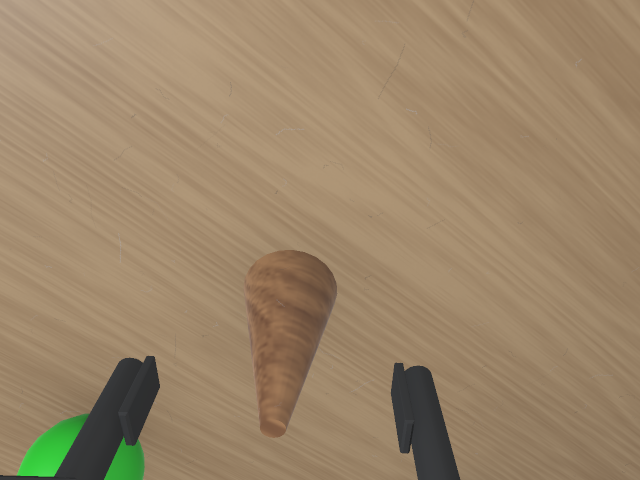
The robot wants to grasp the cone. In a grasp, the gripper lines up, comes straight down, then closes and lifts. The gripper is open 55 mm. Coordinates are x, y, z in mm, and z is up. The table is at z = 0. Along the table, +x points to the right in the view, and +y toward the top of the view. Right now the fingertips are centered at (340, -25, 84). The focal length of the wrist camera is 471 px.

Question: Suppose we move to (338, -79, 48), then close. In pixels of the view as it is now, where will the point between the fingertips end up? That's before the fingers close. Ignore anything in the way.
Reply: (287, 414)

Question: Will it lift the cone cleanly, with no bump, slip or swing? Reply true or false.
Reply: false

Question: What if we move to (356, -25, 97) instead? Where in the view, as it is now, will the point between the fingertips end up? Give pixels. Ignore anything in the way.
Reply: (344, 417)

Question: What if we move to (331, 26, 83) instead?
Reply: (219, 161)

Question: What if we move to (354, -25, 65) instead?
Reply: (333, 323)

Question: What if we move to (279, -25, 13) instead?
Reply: (129, 234)

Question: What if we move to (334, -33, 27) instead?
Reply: (276, 273)

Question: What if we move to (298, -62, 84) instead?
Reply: (129, 475)
